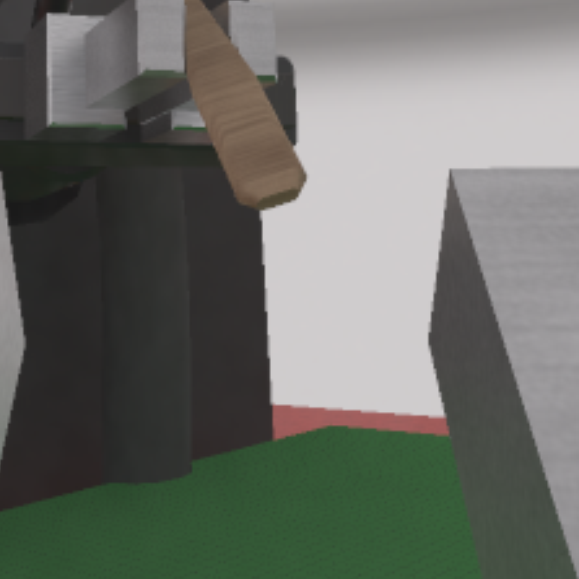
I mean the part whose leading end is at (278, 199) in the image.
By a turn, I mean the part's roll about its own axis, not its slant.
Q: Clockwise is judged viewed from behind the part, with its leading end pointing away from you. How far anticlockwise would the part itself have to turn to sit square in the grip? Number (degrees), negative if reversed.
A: 24
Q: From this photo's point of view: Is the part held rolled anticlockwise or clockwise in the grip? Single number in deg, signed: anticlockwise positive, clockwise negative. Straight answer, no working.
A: 24
